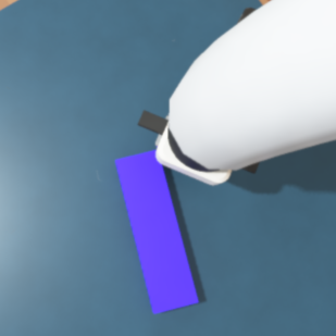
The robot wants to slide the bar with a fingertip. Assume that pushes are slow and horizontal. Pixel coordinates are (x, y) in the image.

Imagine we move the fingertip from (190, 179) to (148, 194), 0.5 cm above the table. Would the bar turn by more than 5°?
Yes
